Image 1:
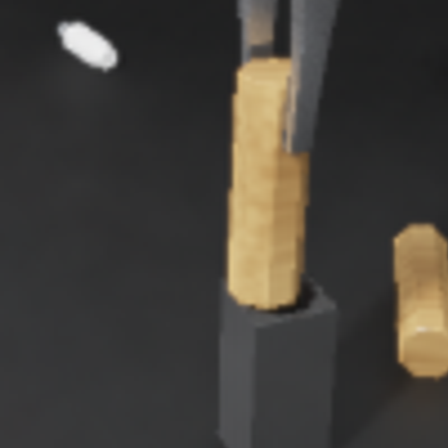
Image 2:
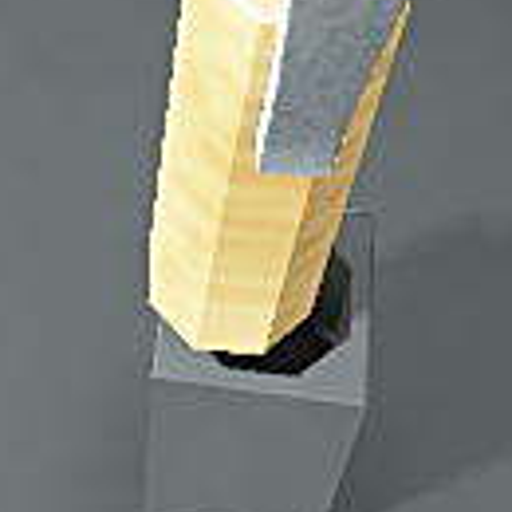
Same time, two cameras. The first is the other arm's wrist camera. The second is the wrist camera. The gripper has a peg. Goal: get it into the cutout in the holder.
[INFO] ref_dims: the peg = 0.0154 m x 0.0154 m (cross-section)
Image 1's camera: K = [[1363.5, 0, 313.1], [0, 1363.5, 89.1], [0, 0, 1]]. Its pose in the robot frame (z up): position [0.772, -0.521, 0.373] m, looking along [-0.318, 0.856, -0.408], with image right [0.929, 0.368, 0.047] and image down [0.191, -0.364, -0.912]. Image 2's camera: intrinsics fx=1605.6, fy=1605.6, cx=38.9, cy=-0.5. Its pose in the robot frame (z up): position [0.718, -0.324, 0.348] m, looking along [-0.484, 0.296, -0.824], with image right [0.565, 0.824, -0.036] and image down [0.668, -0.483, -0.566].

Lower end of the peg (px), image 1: x=263, y=290
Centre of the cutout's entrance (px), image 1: x=279, y=293
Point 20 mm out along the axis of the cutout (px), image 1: x=282, y=217
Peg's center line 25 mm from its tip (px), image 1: x=269, y=192
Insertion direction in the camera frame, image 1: [-0.05, 0.91, 0.41]
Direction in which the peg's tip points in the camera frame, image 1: [-0.06, 0.93, 0.36]
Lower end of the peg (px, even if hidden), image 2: x=228, y=279
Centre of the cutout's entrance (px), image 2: x=267, y=291
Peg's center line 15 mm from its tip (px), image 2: x=245, y=203
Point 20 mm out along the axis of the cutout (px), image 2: x=286, y=196
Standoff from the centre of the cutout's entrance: 1.5 mm
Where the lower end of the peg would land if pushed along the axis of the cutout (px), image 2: x=228, y=285
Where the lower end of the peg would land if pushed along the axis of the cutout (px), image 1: x=263, y=296
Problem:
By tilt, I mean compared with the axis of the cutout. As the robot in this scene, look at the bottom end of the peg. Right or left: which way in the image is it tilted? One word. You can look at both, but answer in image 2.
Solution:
left
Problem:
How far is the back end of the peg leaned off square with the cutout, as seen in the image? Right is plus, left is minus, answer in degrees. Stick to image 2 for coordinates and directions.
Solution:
2°
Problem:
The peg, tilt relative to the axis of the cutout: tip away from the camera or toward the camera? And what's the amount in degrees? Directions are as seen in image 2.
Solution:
Toward, 2°
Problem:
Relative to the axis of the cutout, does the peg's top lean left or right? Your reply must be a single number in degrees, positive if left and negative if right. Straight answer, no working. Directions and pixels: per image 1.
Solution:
-1
